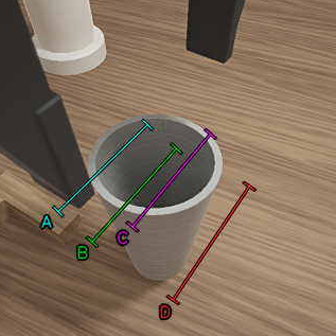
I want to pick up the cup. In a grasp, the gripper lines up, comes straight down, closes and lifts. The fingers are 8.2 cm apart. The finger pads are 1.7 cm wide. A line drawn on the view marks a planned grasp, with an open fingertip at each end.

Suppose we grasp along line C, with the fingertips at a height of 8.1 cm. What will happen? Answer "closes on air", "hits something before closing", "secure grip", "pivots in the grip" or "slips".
hits something before closing
